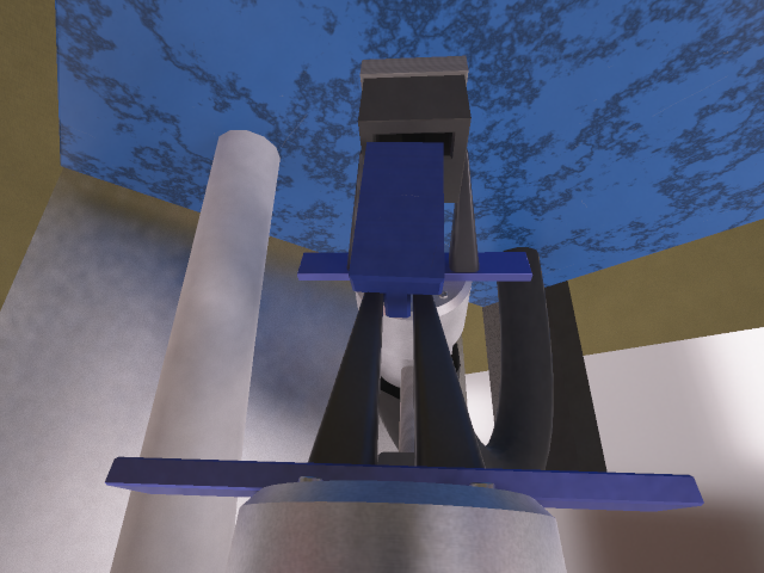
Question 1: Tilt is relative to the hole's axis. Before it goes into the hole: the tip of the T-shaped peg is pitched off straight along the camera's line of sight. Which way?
Toward the lens

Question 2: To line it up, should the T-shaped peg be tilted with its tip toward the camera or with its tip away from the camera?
Tilt it 5° with its tip away from the camera.

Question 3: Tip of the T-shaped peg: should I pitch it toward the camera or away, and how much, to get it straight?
Away, 5°

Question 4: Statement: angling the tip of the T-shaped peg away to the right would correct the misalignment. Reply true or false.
false

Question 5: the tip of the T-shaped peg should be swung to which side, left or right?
left

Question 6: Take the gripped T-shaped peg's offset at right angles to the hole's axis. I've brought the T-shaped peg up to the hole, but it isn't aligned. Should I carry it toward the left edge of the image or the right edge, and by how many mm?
The right edge, 4 mm

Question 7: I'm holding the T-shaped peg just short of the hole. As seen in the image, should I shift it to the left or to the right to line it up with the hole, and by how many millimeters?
To the right, 4 mm
